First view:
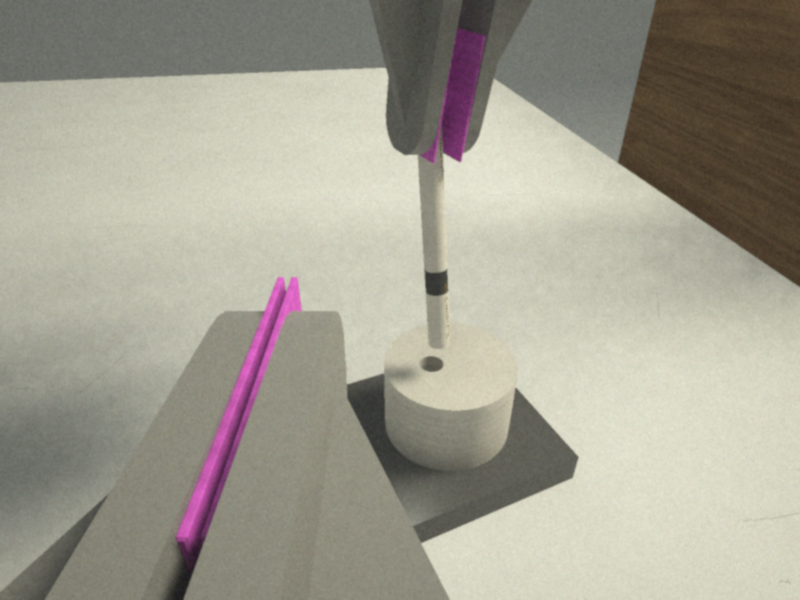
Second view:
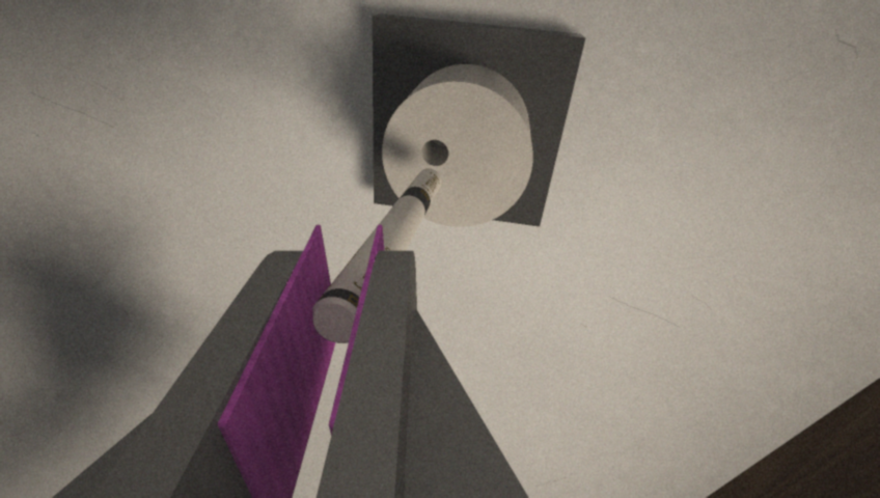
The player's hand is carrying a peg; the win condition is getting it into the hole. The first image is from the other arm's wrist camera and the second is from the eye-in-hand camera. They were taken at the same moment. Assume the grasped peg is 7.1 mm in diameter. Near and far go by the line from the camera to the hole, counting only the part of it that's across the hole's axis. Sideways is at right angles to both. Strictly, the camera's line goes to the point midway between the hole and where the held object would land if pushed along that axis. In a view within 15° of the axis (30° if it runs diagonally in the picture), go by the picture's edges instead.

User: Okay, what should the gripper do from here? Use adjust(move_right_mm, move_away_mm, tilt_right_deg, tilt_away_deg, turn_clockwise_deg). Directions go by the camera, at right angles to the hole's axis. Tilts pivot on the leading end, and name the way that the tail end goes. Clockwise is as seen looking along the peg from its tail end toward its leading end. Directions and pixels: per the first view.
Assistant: adjust(-2.3, 3.3, 5, -7, 0)
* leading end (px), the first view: (439, 344)
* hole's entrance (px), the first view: (431, 363)
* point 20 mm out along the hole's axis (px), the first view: (433, 317)
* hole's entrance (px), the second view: (435, 153)
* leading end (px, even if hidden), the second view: (429, 180)
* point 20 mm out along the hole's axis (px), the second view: (423, 178)
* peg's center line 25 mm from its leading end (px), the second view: (411, 207)
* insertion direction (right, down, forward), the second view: [0.15, -0.53, 0.84]
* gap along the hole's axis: 11 mm
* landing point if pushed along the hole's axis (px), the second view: (435, 165)
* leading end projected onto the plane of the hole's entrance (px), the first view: (438, 370)
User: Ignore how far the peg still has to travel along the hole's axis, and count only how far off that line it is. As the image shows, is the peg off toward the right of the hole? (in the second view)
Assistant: Yes
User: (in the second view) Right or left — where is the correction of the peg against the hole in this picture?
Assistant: Left
